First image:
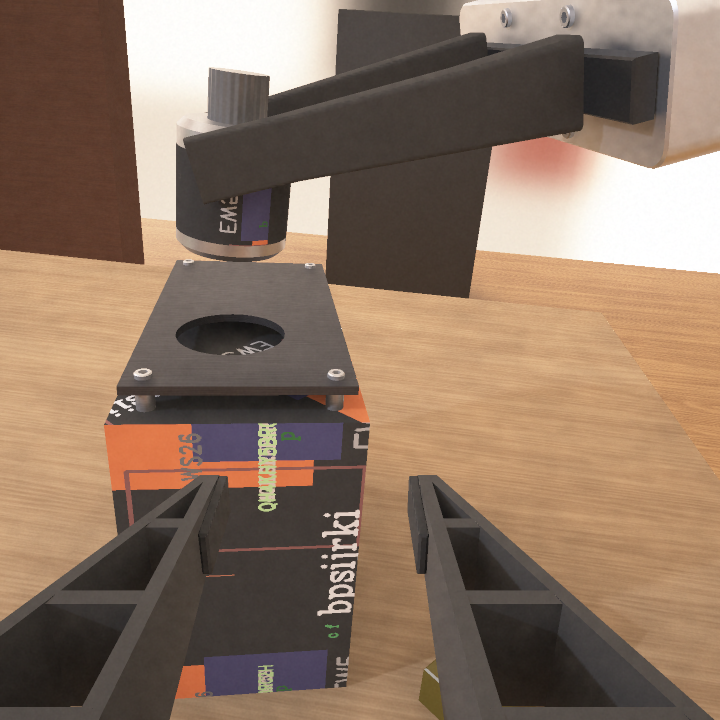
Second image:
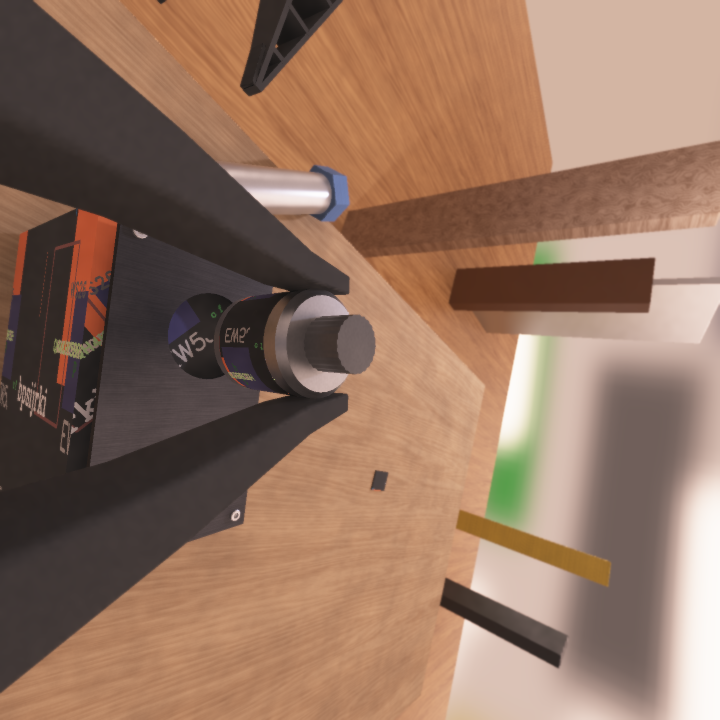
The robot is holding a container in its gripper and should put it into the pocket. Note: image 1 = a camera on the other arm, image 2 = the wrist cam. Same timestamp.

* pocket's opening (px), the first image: [231, 333]
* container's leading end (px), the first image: [231, 246]
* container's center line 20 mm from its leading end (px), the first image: [234, 176]
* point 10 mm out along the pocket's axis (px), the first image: [230, 302]
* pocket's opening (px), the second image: [211, 336]
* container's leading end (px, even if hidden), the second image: [253, 343]
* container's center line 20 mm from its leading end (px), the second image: [291, 343]
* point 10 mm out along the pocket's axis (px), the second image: [226, 338]
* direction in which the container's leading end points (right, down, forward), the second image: [-0.76, -0.04, 0.65]
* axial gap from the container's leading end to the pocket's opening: 26.9 mm
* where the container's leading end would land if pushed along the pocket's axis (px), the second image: [209, 338]
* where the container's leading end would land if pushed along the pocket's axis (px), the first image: [232, 332]

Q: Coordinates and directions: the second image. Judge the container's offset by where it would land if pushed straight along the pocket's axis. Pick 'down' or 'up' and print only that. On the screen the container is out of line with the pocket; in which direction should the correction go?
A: up

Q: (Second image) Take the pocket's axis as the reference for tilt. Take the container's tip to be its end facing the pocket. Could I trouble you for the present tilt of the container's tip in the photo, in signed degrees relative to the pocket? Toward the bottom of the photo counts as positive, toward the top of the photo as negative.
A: +3.0°

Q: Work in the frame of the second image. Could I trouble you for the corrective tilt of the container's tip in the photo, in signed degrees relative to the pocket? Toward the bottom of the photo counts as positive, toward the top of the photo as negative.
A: -3.0°

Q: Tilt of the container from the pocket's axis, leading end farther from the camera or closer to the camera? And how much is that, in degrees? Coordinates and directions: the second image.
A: 3.7° farther

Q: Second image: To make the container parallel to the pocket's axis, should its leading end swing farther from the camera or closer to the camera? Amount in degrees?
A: 3.7° closer

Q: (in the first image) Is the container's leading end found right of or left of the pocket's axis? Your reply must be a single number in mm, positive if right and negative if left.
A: 0.6
